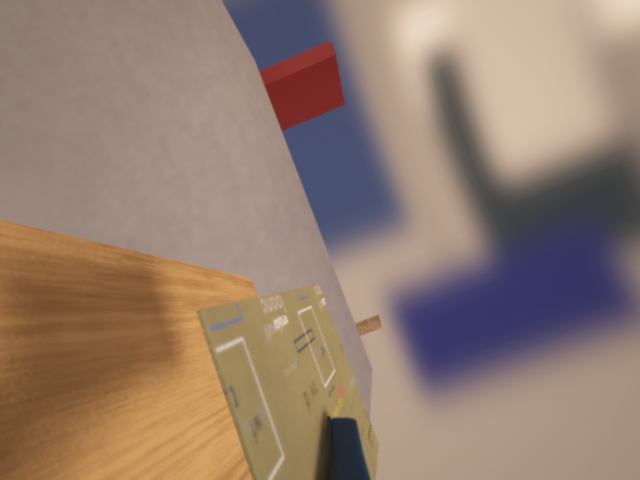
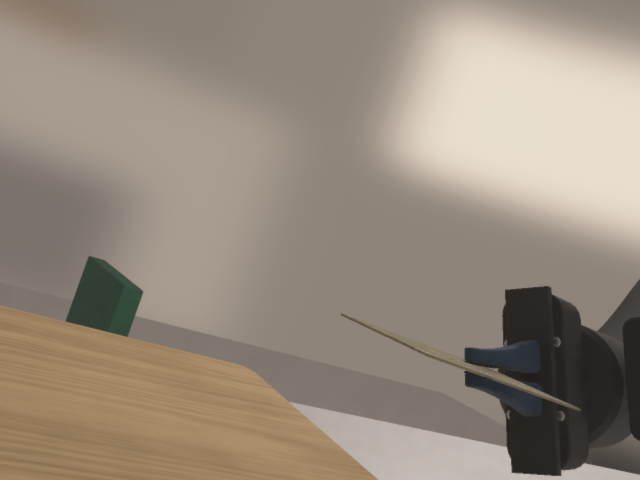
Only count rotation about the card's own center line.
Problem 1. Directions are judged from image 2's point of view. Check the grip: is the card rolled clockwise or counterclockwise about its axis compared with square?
Clockwise
